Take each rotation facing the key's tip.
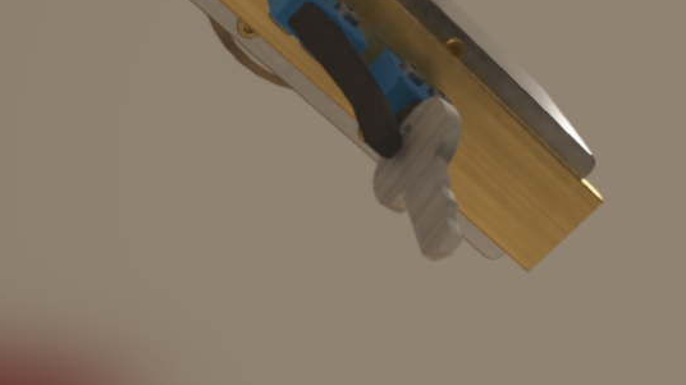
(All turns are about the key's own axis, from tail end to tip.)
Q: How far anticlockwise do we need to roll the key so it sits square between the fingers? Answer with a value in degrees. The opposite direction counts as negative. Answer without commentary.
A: -9
